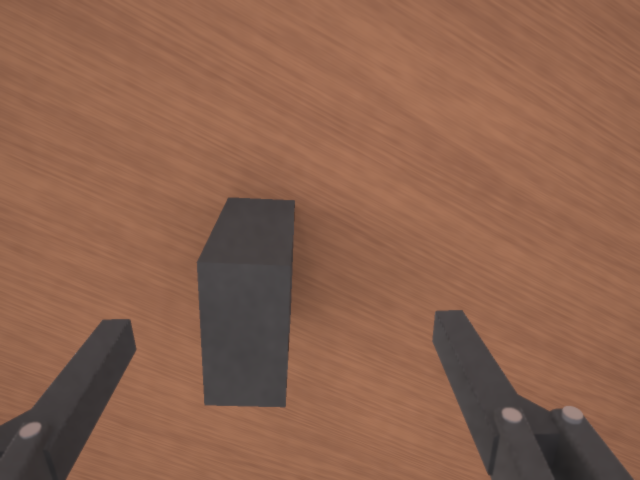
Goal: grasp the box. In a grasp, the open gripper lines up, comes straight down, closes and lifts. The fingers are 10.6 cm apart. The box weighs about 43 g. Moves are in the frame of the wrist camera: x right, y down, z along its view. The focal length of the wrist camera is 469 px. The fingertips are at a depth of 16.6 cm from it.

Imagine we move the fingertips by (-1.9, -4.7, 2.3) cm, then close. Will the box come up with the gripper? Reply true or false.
false

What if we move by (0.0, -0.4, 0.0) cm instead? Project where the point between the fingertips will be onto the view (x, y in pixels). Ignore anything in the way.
(284, 319)

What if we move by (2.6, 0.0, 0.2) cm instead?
(356, 330)

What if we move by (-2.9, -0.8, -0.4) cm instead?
(198, 310)

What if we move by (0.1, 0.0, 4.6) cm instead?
(294, 311)

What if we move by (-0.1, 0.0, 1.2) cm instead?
(283, 324)

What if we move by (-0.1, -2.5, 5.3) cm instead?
(292, 256)

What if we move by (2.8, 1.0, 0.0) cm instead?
(363, 357)

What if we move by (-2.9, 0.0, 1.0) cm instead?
(210, 325)
